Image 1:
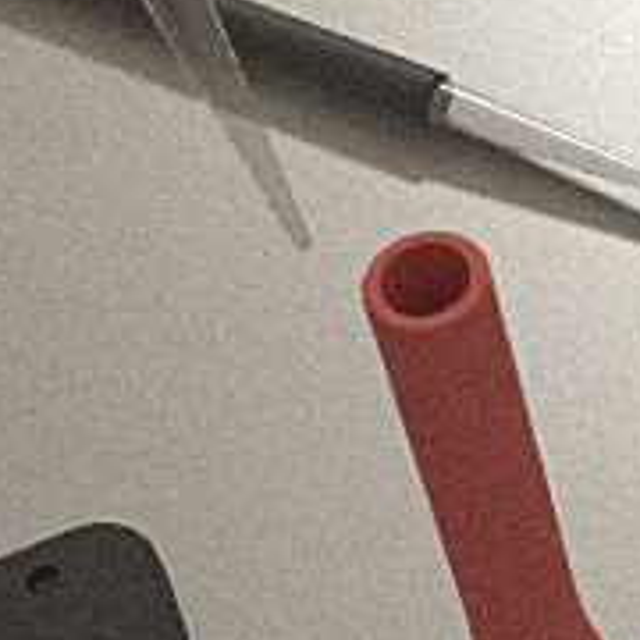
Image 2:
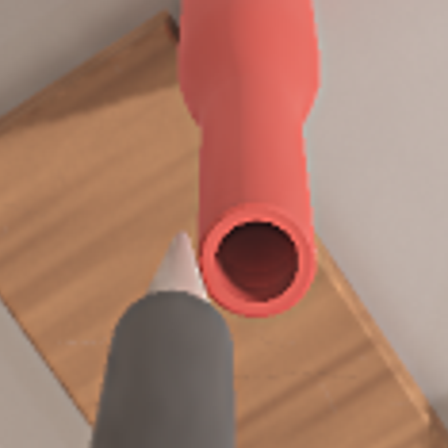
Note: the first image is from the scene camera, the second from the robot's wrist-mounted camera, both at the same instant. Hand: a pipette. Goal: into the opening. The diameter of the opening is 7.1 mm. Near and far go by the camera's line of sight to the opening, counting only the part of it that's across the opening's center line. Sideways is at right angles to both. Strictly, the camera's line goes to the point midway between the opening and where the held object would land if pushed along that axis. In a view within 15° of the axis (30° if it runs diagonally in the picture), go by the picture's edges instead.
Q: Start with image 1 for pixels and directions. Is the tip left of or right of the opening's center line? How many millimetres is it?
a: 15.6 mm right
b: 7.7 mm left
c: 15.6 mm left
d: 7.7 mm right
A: b
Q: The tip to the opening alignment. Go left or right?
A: Right
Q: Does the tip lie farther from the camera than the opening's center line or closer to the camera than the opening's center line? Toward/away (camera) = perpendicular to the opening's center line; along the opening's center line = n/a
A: Closer
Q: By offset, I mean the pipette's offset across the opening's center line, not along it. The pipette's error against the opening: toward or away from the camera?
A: Toward
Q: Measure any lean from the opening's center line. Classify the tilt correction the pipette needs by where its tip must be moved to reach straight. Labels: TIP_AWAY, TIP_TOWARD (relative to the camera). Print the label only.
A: TIP_AWAY
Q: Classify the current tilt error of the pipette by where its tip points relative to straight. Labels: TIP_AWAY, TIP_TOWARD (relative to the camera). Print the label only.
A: TIP_TOWARD
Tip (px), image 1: (304, 244)
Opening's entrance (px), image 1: (425, 279)
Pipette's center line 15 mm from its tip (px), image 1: (236, 113)
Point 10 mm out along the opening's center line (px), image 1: (402, 201)
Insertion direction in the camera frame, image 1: [0.03, 0.67, 0.75]
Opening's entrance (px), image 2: (256, 262)
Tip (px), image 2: (181, 239)
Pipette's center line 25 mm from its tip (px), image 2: (177, 288)
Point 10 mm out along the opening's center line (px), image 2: (258, 295)
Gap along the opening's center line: 10.8 mm
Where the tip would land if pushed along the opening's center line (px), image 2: (183, 205)
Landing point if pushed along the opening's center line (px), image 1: (332, 327)
